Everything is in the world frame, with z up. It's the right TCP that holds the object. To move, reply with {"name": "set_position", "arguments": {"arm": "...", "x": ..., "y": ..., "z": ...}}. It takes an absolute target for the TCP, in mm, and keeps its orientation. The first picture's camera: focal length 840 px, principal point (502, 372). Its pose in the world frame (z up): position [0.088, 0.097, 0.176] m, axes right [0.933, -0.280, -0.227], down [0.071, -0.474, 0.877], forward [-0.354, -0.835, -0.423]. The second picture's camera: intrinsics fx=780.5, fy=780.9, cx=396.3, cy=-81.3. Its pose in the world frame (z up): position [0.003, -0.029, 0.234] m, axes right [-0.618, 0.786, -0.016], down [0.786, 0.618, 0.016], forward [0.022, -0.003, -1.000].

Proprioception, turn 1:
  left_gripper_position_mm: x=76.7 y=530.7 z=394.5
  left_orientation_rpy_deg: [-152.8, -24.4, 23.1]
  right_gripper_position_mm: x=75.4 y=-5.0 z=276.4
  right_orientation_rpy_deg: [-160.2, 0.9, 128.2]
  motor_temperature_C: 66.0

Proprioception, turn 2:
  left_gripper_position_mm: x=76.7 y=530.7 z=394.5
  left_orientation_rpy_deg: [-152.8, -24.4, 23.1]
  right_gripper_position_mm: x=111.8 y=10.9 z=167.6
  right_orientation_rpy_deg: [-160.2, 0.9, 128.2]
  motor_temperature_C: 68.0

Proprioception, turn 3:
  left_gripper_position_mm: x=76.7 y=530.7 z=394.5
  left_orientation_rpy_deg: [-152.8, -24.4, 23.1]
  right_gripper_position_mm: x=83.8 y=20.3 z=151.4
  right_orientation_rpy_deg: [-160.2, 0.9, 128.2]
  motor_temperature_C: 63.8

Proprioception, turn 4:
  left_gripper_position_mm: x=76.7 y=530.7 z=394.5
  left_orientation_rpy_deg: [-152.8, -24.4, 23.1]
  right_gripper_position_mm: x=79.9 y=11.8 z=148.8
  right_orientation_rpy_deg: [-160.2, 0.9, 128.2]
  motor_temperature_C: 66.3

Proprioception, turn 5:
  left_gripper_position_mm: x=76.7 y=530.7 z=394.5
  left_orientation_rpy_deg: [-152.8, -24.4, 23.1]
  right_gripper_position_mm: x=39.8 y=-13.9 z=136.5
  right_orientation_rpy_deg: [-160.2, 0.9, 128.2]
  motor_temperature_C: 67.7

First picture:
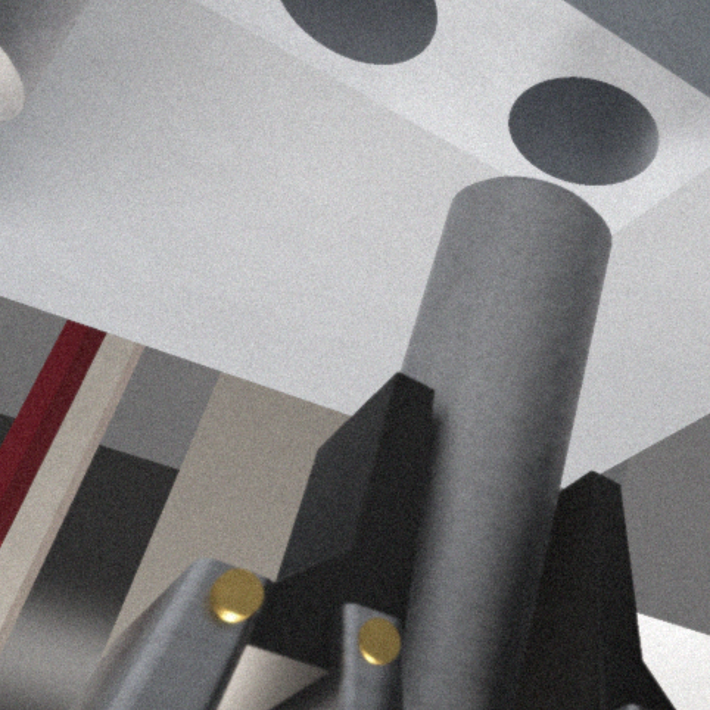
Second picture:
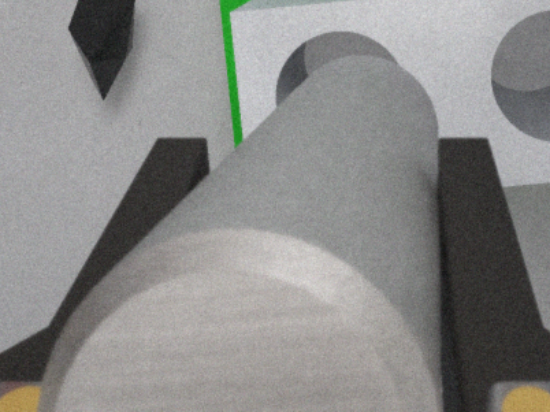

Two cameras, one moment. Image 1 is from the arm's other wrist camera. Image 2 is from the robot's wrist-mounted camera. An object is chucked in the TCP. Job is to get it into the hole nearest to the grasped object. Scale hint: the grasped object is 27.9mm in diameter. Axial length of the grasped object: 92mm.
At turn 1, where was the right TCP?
x=75.4 y=-5.0 z=276.4
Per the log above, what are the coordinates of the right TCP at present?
x=39.8 y=-13.9 z=136.5
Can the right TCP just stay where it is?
{"name": "set_position", "arguments": {"arm": "right", "x": 39.8, "y": -13.9, "z": 136.5}}
